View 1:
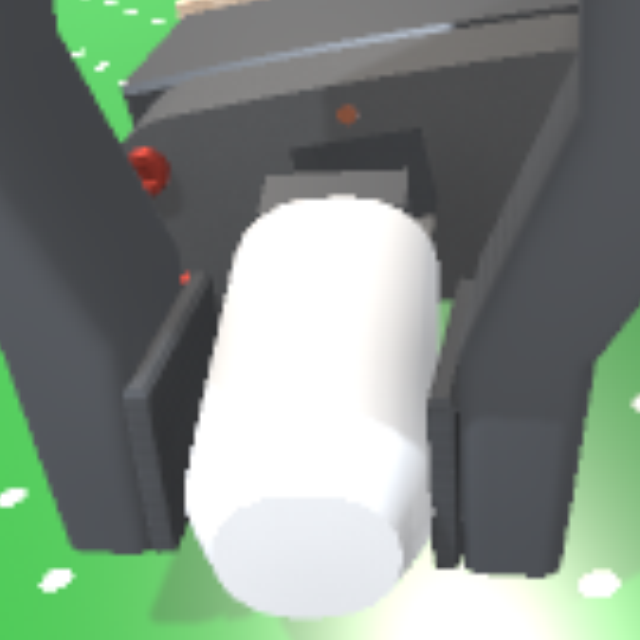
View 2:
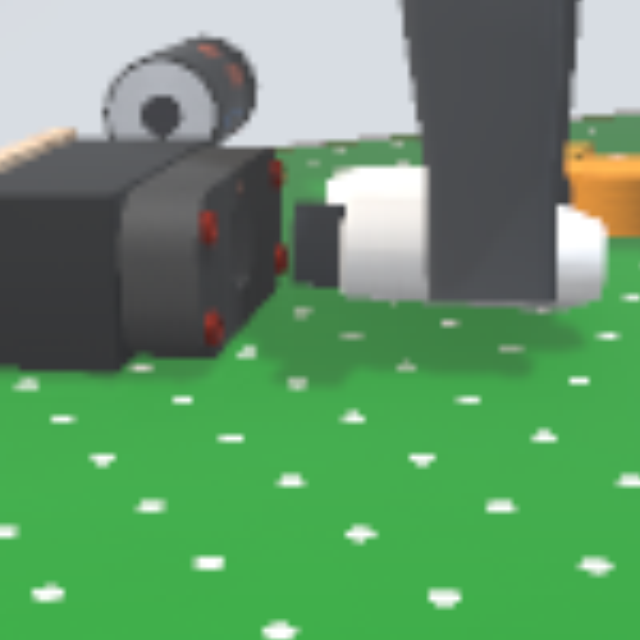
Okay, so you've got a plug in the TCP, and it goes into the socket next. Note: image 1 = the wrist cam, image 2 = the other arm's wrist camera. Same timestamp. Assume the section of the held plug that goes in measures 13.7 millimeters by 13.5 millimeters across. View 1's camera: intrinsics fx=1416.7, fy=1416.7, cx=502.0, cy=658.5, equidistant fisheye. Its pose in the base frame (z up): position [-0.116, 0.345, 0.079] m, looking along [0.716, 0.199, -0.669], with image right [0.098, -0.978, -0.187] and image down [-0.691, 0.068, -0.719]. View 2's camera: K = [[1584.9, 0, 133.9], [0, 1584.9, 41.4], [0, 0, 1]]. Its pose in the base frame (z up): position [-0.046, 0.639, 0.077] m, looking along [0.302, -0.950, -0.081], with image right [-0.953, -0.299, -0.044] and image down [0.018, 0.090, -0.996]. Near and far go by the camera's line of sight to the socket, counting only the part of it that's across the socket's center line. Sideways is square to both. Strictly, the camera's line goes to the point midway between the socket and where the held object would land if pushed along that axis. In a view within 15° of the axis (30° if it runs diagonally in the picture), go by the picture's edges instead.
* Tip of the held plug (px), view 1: [341, 230]
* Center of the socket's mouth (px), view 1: [369, 197]
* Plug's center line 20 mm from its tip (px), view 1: [328, 339]
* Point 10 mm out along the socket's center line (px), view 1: [351, 240]
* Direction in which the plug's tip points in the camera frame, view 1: [-0.04, -0.72, 0.69]
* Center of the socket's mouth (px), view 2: [242, 245]
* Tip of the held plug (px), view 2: [294, 242]
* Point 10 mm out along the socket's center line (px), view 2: [300, 246]
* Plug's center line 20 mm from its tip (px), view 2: [417, 249]
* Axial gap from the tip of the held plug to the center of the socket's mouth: 9.2 mm
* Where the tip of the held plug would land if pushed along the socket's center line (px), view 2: [240, 241]
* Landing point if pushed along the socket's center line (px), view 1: [358, 191]
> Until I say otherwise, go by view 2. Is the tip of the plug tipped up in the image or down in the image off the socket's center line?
Up
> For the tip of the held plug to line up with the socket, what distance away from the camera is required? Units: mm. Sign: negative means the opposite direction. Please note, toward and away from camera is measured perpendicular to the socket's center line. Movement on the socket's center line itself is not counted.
1.2
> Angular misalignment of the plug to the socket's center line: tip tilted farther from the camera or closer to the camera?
Closer
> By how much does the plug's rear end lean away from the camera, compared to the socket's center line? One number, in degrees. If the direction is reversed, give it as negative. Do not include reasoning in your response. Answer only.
7.8
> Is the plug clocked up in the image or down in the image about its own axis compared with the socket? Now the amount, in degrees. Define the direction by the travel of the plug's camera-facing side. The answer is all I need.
10.7° up
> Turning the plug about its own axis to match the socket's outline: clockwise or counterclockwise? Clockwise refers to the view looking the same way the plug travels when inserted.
Counterclockwise
